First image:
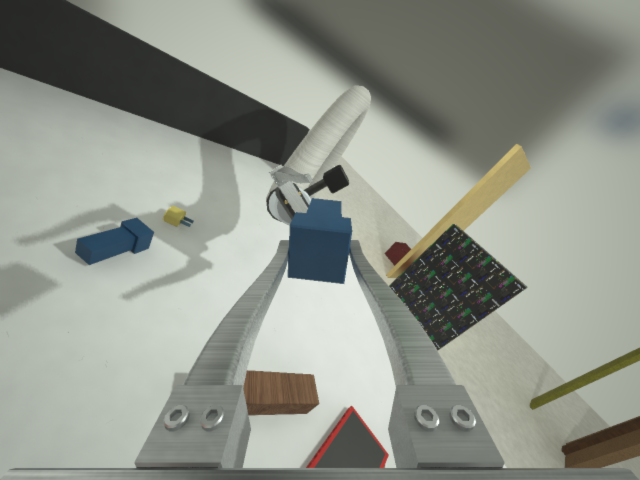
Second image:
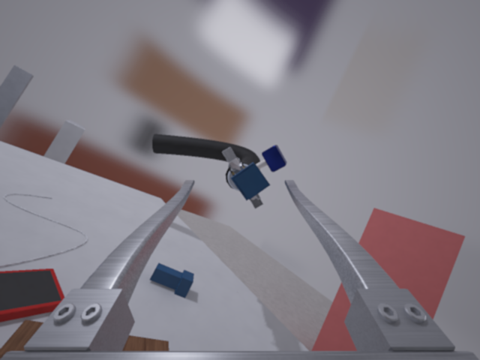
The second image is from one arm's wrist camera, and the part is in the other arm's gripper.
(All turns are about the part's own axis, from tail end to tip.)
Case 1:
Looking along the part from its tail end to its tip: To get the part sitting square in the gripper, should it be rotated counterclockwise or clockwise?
Counterclockwise
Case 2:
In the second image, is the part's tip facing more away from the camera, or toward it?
Toward
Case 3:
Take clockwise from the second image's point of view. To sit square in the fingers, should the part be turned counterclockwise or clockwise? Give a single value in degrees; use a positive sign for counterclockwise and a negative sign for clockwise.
-5
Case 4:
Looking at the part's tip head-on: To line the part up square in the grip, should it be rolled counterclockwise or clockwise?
Clockwise
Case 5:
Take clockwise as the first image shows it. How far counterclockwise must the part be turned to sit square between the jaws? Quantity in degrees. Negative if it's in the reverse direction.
5
